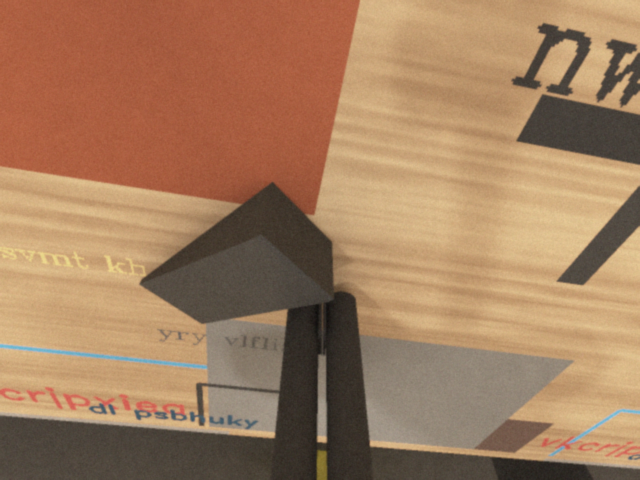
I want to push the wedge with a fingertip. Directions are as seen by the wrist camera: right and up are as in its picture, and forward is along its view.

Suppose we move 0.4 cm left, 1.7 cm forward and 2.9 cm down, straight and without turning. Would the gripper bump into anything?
No

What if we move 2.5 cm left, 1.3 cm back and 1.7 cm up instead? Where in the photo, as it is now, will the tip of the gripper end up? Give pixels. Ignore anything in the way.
(255, 260)

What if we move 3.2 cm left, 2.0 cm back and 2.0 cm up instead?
(231, 253)
